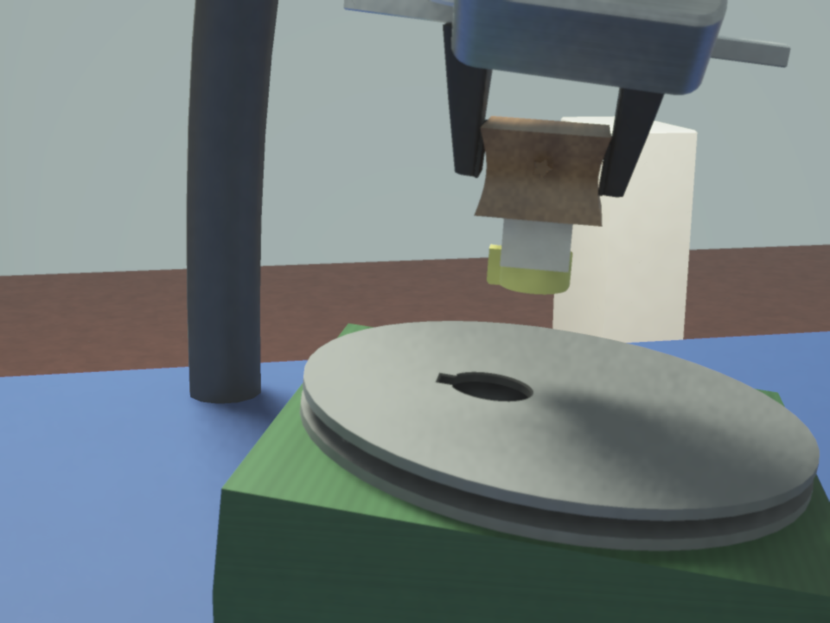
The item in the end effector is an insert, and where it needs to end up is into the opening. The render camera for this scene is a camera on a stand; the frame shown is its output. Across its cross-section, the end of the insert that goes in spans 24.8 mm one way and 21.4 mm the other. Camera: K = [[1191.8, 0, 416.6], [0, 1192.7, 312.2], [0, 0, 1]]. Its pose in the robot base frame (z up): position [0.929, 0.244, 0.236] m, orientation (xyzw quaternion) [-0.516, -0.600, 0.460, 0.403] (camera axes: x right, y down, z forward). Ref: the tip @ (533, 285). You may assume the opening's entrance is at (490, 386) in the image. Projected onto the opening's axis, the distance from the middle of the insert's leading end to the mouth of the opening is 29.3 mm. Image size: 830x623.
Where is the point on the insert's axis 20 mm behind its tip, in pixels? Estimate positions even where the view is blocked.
(539, 220)
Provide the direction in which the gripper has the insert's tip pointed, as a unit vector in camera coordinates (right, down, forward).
[-0.06, 0.96, 0.26]
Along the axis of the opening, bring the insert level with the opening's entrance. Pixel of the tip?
(519, 377)
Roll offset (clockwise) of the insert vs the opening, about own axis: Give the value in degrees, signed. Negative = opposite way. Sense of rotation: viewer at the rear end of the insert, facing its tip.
0
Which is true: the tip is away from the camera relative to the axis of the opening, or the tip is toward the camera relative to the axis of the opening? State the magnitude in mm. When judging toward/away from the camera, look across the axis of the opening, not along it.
12.7 mm away
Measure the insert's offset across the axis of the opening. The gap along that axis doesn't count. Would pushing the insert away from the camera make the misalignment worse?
Yes
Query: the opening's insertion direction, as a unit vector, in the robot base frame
[0.00, -0.11, -0.99]
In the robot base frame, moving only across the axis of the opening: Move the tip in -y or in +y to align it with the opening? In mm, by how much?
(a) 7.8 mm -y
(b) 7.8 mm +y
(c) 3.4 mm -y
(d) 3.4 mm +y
a
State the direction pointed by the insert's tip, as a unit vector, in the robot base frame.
[0.00, -0.05, -1.00]
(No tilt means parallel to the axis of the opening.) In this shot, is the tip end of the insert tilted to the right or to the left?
It's tilted to the right.
